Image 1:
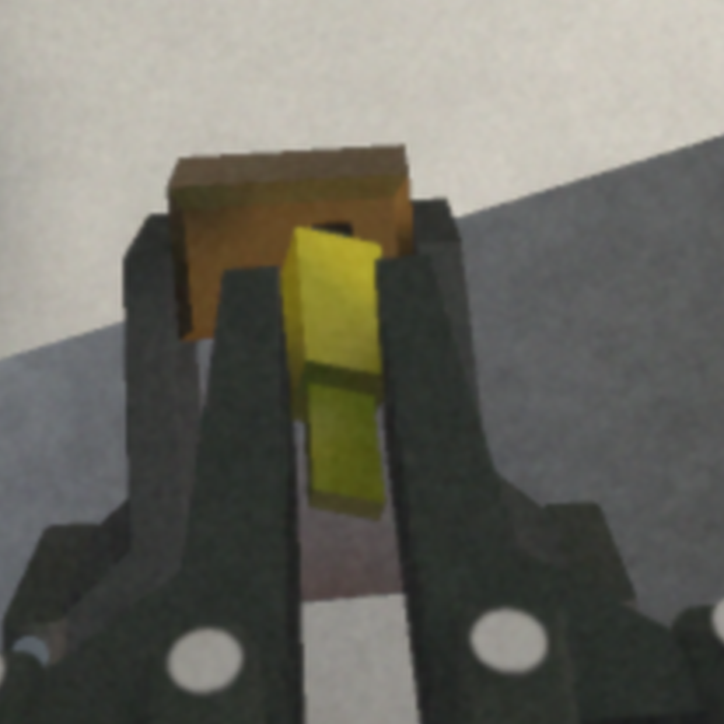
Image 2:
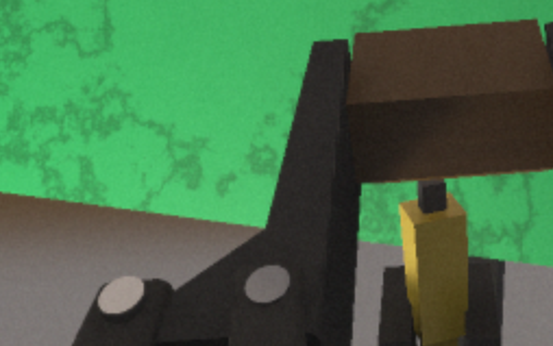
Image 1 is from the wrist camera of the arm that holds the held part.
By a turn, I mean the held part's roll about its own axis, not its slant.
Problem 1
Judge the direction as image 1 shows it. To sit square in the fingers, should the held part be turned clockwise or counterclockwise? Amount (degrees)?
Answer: counterclockwise, 19°
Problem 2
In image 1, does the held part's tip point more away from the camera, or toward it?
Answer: away
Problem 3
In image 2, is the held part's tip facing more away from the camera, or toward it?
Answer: toward
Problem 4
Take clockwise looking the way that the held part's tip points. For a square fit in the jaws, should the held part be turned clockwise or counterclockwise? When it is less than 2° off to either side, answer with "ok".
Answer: counterclockwise
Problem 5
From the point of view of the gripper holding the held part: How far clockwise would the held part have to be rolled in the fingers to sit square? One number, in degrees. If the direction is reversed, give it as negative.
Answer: -19
